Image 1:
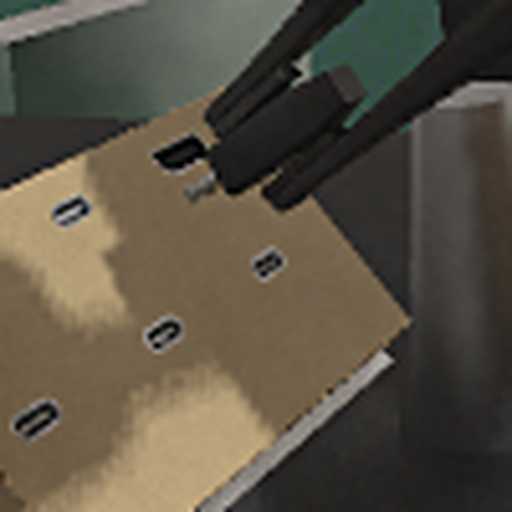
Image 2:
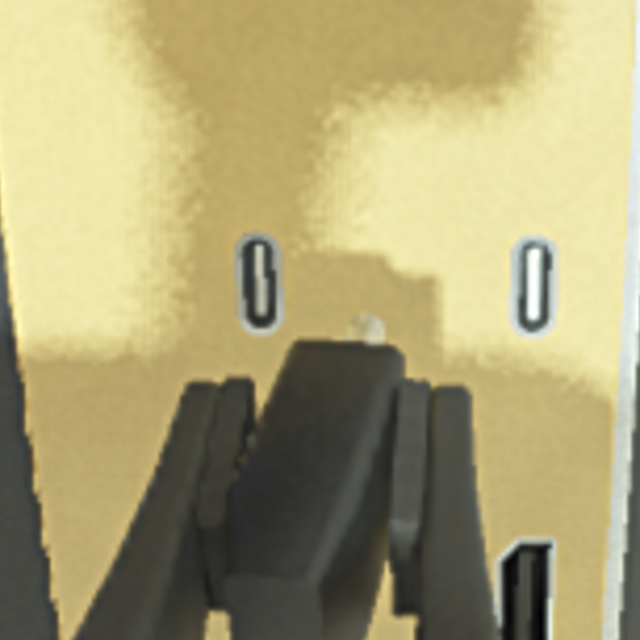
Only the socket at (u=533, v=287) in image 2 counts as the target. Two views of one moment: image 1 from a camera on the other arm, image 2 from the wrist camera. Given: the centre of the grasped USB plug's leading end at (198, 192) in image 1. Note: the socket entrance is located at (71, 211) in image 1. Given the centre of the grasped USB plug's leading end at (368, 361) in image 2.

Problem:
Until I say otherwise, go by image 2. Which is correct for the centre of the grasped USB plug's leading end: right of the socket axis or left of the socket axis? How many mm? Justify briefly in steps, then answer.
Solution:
Tip at (368, 361), socket at (533, 287)
Gap along the axis ≈ 23.6 mm
Pushed straight in, it lands at (388, 244)
Its miss has a component of 147.3 px left
Scale that way ≈ 11.46 px/mm
Offset = 147.3 / 11.46 = 12.9 mm
Answer: 12.9 mm left
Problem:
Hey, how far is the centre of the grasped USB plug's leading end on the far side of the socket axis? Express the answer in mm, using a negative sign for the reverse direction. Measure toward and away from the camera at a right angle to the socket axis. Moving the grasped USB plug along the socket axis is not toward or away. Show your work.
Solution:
Image 2: tip at (368, 361), socket at (533, 287)
Image 1: tip at (198, 192), socket at (71, 211)
Let g be the gap along the axis, d the offset away from image 2's camera, and s the offset to the right in image 2
s ≈ -12.9 mm
In image 2 it looks 4.7 mm out along the axis: 0.39 g + 0.91 d + 0.11 s = 4.7
In image 1 it looks 15.0 mm out along the axis: 0.8 g + 0.59 d + 0.14 s = 15.0
Solving: g = 23.5 mm, d = -3.3 mm
Answer: -3.3
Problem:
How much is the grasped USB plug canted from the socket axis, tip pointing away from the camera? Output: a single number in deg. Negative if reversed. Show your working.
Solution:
Tip at (368, 361)
30 mm back along its center line: (276, 630)
If it were straight, that would be at (331, 592)
The difference has a component of 44.7 px farther from the camera
At about 14.27 px/mm, that's 44.7 / 14.27 = 3.1 mm
Its back end leans asin(3.1 / 30) = 6° that way, so its tip points closer to the camera
Answer: -6
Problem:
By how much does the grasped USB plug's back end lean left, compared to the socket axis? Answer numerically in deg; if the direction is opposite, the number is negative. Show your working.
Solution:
Tip at (368, 361)
30 mm back along its center line: (276, 630)
If it were straight, that would be at (331, 592)
The difference has a component of 56.2 px left
At about 17.52 px/mm, that's 56.2 / 17.52 = 3.2 mm
Its back end leans asin(3.2 / 30) = 6° that way, so its tip points right
Answer: 6
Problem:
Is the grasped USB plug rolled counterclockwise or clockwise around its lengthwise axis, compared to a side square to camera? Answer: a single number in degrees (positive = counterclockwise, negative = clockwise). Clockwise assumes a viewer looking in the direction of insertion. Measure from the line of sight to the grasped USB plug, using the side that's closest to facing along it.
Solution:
18
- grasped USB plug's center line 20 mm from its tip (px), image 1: (295, 121)
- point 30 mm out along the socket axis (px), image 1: (185, 95)
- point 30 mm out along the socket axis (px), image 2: (544, 452)
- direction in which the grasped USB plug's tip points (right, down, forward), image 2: [0.12, -0.54, 0.84]
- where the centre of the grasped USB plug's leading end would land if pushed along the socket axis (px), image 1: (106, 283)
